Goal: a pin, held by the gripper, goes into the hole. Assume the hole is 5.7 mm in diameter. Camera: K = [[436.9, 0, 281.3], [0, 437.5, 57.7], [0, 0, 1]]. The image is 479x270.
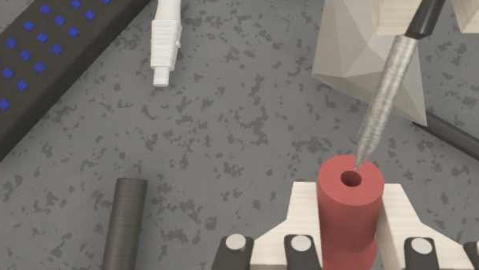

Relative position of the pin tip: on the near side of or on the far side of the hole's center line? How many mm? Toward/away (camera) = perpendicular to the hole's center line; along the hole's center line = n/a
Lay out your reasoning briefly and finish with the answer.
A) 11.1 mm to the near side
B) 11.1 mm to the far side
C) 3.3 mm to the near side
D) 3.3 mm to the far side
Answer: Tip at x=356, y=169, hole at x=351, y=178
Gap along the axis ≈ 7.3 mm
Pushed straight in, it lands at x=353, y=188
Its miss has a component of 9.6 px to the near side
Scale that way ≈ 2.88 px/mm
Offset = 9.6 / 2.88 = 3.3 mm
Final answer: C
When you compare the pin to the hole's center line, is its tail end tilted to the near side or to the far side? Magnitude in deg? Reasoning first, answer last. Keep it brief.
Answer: If it were straight, the pin would be seen about 44° from end-on
It's seen about 64° from end-on
Its tail end leans 64 - 44 = 20° to the far side, so its tip points to the near side
Final answer: Far side, 20°
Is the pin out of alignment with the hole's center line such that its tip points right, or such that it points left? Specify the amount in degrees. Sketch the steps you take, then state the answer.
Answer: Tip at x=356, y=169
30 mm back along its center line: x=398, y=60
If it were straight, that would be at x=370, y=70
The difference has a component of 28.3 px right
At about 4.57 px/mm, that's 28.3 / 4.57 = 6.2 mm
Its tail end leans asin(6.2 / 30) = 12° that way, so its tip points left
Final answer: Left, 12°
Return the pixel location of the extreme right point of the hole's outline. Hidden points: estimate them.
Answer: x=361, y=180
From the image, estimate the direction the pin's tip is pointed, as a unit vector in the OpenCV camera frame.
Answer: [-0.28, 0.92, 0.28]
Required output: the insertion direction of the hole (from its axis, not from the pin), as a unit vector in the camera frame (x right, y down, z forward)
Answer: [-0.01, 0.84, 0.54]
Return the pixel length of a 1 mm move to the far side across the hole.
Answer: 2.8
